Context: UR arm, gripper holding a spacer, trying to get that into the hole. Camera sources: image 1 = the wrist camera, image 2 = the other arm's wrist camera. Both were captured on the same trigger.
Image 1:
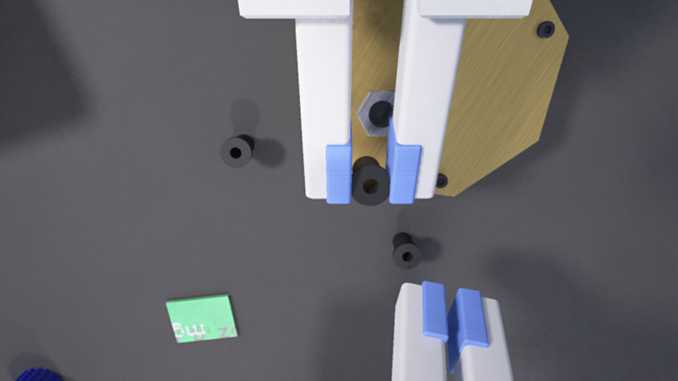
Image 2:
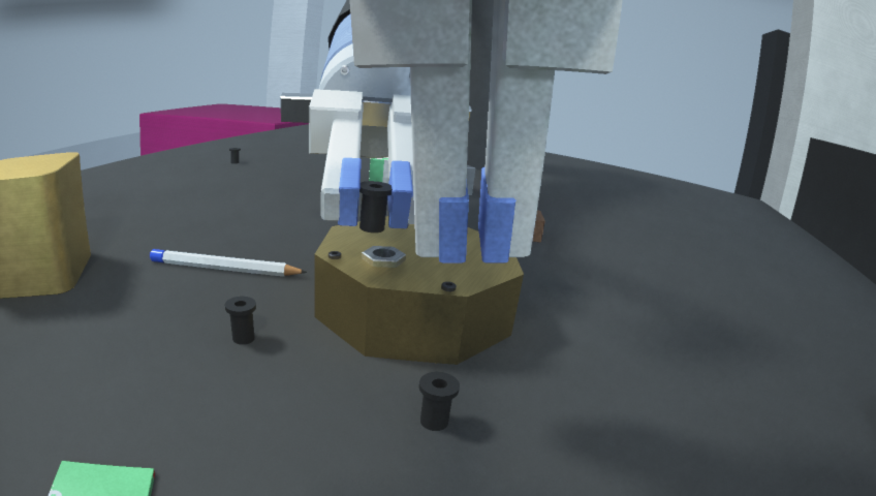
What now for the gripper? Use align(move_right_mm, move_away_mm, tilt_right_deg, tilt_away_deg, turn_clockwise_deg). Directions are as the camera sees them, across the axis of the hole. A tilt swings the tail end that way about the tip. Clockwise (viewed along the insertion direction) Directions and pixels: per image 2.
align(5.5, 16.5, -1, 2, 0)
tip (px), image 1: (366, 169)
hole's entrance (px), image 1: (382, 114)
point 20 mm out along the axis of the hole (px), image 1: (388, 123)
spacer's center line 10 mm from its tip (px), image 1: (368, 179)
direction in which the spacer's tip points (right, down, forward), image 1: [-0.02, -0.35, 0.94]
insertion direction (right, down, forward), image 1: [0.00, -0.31, 0.95]
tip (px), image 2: (372, 228)
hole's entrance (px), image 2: (384, 252)
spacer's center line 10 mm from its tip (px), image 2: (374, 202)
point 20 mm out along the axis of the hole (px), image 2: (387, 207)
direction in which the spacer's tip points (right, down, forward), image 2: [-0.14, 0.91, 0.39]
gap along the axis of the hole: 16.3 mm
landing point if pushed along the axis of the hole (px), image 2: (369, 267)
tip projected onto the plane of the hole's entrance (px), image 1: (363, 157)
